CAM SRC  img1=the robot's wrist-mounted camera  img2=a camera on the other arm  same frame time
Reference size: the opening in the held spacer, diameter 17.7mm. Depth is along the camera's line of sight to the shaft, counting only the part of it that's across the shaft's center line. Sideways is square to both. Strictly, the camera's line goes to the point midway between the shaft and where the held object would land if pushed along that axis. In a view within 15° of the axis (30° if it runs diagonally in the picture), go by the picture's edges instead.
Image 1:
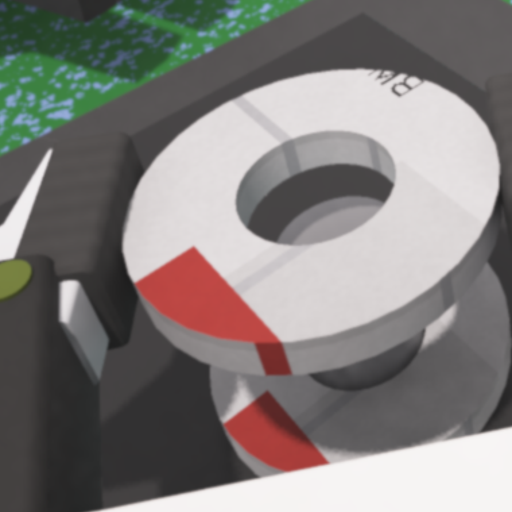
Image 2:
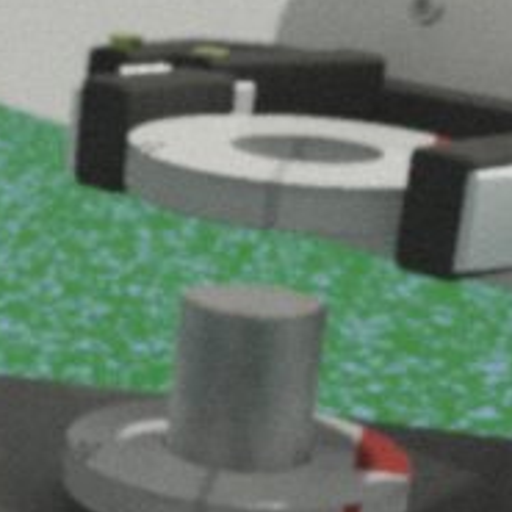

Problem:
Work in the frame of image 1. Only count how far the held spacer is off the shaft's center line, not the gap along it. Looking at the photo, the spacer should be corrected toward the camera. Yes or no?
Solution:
No
